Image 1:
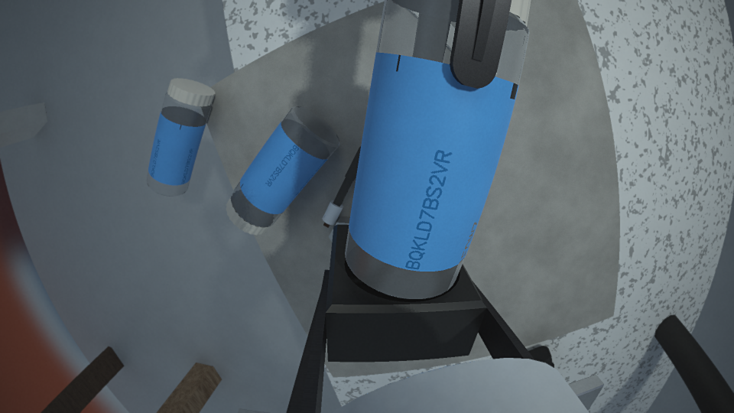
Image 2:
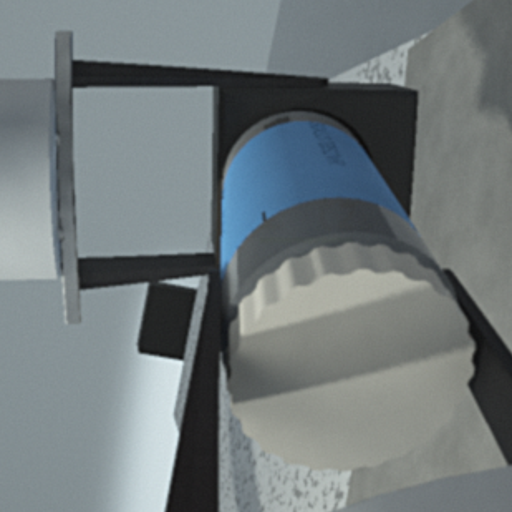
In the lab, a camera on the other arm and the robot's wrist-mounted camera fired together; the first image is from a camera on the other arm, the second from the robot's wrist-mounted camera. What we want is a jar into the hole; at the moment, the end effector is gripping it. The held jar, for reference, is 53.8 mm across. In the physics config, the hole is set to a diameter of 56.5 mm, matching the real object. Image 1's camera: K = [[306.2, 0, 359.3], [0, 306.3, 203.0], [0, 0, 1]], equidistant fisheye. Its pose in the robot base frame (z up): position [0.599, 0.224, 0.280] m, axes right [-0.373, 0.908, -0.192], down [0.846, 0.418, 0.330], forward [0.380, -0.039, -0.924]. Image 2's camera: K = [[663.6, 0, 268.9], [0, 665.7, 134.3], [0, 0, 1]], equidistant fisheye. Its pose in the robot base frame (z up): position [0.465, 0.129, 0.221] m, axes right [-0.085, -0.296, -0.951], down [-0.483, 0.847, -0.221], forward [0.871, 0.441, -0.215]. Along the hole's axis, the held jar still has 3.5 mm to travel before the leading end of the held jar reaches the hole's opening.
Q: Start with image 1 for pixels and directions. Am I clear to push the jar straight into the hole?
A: Not yet. Swing the jar's rear end 7.0 degrees left and 3.2 degrees farther from the camera, pivoting on its leading end. Shift the jar 3 mm farther from the camera. Then push it straight in.
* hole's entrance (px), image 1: (402, 264)
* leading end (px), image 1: (401, 261)
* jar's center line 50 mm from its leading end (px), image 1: (427, 161)
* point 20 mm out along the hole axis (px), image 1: (407, 227)
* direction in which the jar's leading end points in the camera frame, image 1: [-0.15, 0.88, 0.45]
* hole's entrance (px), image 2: (302, 183)
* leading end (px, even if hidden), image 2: (296, 181)
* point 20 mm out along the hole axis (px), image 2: (313, 196)
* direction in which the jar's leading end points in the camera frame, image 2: [-0.06, -0.26, 0.96]
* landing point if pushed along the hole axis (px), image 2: (294, 179)
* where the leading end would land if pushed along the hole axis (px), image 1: (400, 268)
